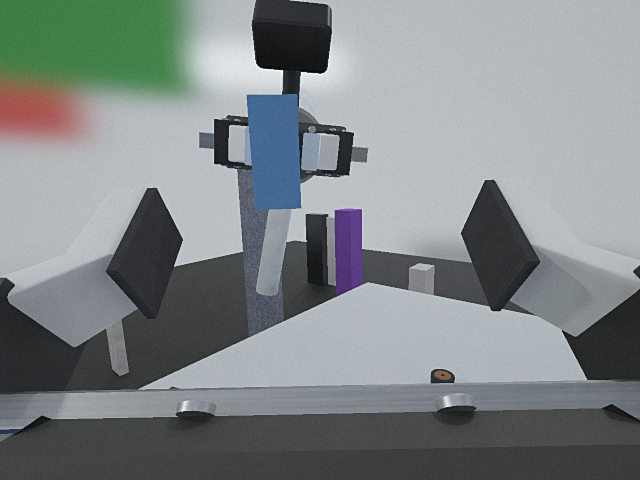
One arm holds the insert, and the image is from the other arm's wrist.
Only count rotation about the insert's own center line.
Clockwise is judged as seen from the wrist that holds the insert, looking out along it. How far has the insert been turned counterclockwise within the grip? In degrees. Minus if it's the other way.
-6
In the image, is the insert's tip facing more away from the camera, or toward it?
Toward
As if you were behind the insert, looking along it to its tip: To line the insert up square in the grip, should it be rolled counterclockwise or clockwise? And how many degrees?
Counterclockwise, 6°
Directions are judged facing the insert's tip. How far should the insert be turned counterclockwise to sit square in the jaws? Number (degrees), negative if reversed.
-6
